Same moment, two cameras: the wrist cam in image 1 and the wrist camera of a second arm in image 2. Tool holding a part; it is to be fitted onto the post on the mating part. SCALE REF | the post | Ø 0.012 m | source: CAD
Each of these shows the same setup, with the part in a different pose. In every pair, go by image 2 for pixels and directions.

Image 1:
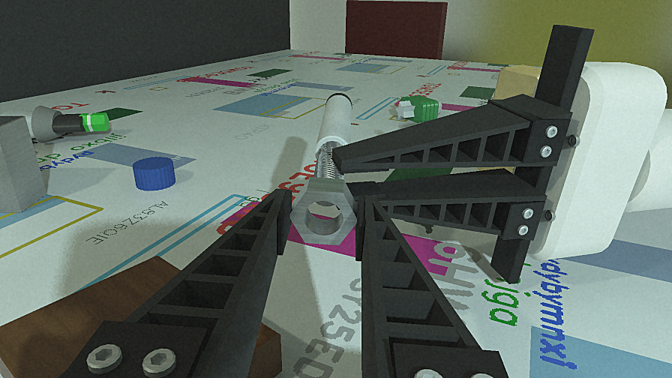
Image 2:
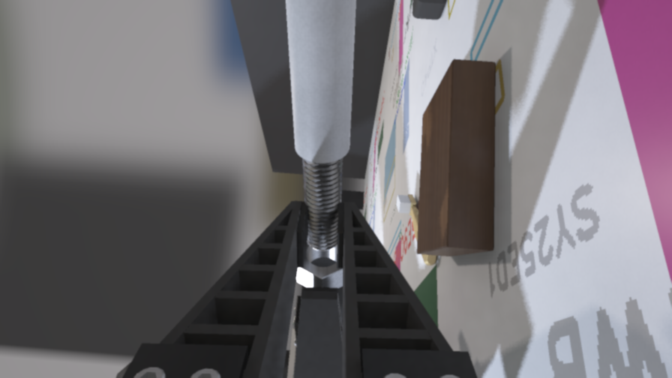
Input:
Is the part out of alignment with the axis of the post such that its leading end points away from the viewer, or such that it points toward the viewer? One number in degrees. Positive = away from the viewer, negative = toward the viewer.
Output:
0
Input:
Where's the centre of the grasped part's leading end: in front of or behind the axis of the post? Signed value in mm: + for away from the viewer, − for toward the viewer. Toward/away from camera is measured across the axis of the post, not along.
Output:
0.0
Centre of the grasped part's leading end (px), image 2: [323, 253]
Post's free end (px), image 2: [323, 238]
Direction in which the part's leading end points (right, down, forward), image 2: [0.01, -0.73, -0.68]
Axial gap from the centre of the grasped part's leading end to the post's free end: 8.1 mm

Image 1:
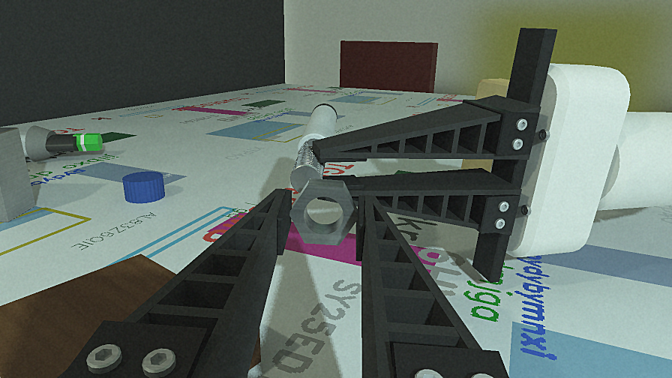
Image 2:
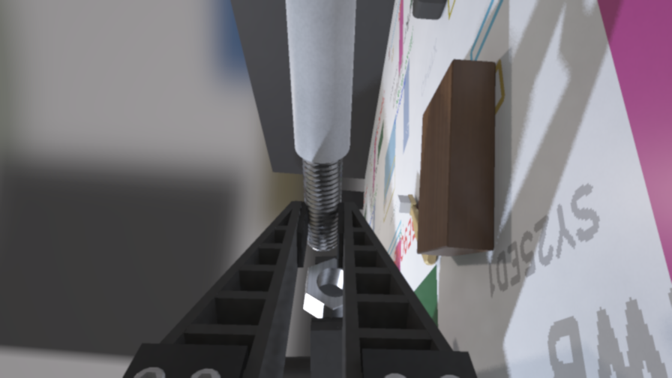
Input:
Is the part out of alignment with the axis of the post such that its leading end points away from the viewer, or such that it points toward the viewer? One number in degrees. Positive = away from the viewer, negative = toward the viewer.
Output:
0
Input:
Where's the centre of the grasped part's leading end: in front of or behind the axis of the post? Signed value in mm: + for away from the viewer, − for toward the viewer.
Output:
-8.2
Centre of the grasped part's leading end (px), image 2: [333, 282]
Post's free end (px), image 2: [323, 238]
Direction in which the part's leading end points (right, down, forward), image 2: [0.13, -0.73, -0.67]
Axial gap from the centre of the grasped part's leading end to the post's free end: 14.2 mm

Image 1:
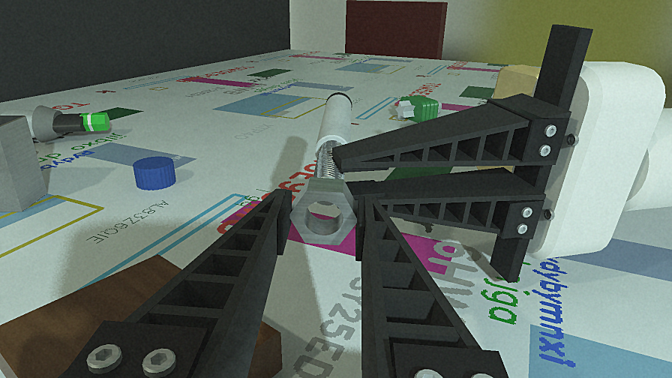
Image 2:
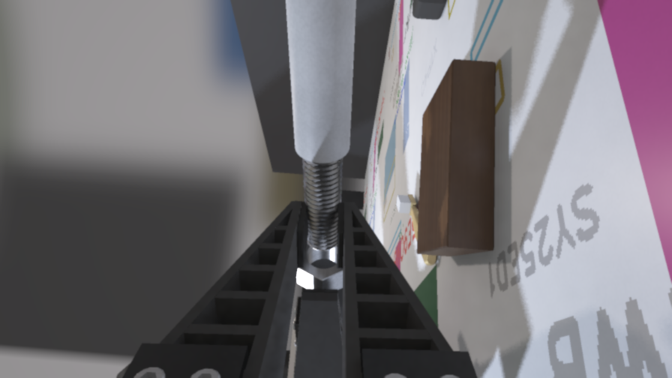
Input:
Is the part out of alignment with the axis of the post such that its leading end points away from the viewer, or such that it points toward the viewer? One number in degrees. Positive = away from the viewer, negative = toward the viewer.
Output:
0
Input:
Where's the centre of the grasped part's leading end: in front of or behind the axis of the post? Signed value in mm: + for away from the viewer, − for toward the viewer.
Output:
-0.1
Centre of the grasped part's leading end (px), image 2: [323, 254]
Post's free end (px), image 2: [323, 238]
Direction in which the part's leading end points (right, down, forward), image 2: [0.01, -0.73, -0.68]
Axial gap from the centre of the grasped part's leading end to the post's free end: 9.0 mm

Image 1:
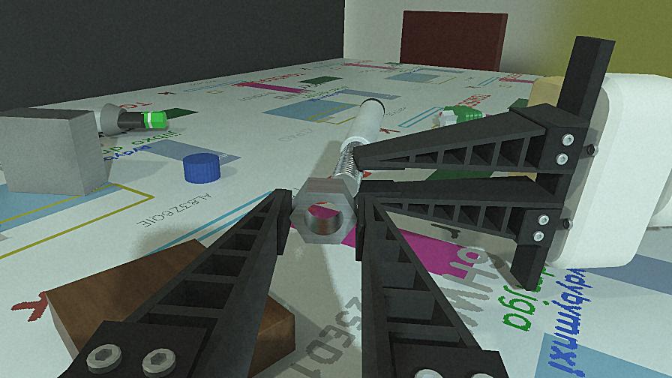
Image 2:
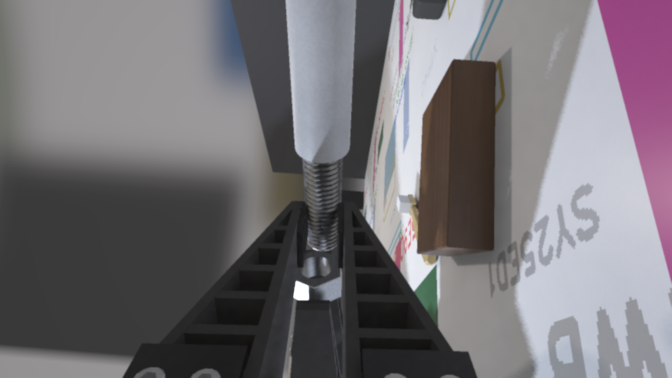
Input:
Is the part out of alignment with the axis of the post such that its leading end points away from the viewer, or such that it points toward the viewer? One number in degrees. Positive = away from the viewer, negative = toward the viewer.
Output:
+11
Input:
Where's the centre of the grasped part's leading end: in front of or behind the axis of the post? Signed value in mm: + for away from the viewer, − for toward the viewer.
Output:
+3.7
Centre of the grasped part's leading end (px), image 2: [316, 267]
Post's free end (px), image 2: [323, 238]
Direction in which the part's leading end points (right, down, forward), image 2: [-0.04, -0.84, -0.53]
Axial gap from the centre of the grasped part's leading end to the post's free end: 21.4 mm

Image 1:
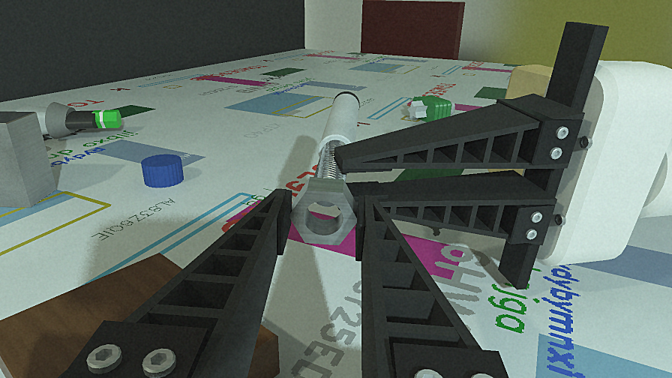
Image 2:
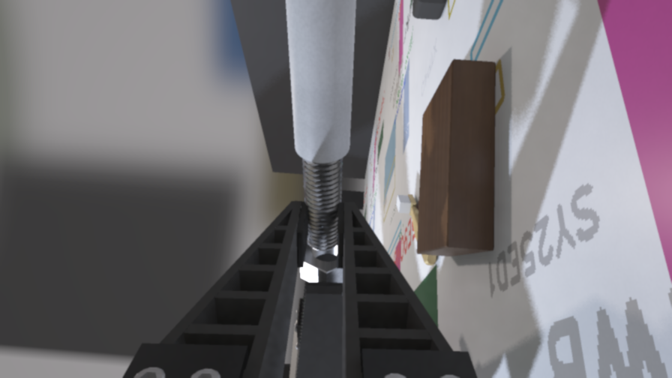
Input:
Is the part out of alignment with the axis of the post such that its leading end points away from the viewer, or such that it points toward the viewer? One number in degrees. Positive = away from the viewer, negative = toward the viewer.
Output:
+2
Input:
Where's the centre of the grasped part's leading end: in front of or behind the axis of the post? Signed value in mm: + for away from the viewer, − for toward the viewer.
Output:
-0.1
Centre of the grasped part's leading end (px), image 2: [327, 248]
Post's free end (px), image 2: [323, 238]
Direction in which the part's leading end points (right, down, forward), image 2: [0.02, -0.76, -0.65]
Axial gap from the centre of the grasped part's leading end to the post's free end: 5.0 mm

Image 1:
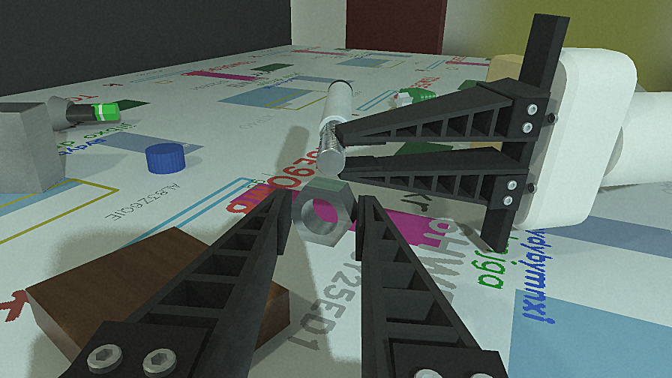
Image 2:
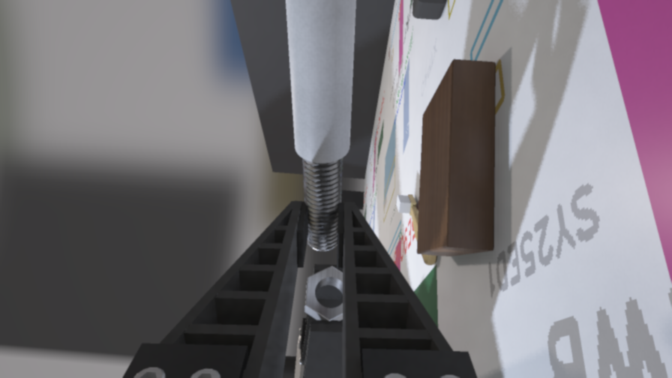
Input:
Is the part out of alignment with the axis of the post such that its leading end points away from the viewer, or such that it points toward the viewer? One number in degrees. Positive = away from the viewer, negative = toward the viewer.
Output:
-17
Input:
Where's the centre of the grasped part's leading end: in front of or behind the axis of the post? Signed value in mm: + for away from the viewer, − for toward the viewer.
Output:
-1.8
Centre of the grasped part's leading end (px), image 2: [330, 292]
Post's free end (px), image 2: [323, 238]
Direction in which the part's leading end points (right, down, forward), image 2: [0.09, -0.51, -0.86]
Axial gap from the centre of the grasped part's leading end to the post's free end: 30.4 mm
